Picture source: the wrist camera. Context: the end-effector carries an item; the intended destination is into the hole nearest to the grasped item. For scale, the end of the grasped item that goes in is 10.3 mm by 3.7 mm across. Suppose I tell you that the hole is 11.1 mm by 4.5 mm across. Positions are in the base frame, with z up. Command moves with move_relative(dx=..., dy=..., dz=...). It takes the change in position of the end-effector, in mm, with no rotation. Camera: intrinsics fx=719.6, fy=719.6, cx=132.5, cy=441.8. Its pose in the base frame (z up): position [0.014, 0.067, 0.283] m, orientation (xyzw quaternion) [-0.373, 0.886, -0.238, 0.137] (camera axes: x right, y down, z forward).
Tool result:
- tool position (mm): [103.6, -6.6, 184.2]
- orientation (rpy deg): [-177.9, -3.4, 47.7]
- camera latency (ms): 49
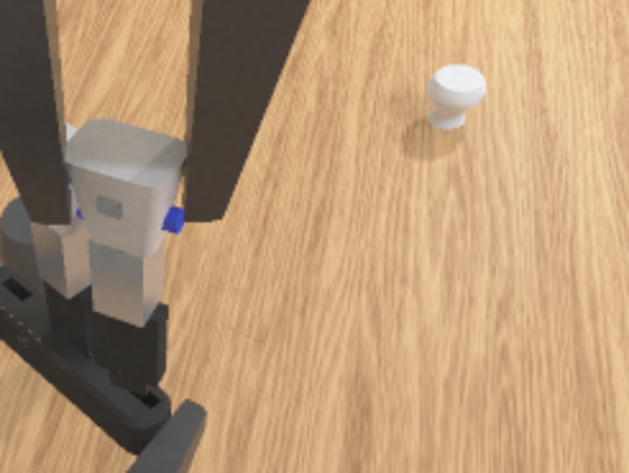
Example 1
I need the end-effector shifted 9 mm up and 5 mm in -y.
move_relative(dx=0.0, dy=-5.0, dz=9.0)
